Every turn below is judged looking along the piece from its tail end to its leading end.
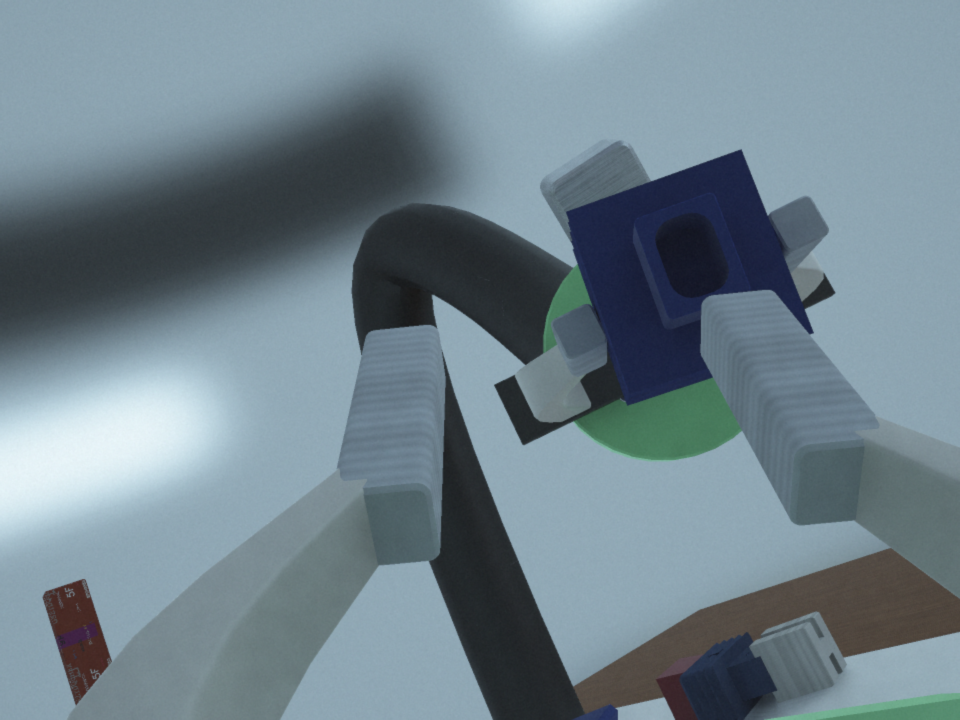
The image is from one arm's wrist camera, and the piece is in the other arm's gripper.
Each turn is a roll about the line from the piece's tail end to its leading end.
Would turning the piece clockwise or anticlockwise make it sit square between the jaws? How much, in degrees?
8° clockwise
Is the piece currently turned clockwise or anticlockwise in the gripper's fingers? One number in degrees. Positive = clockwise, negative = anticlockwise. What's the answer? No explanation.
-8
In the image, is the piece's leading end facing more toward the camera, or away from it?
Toward
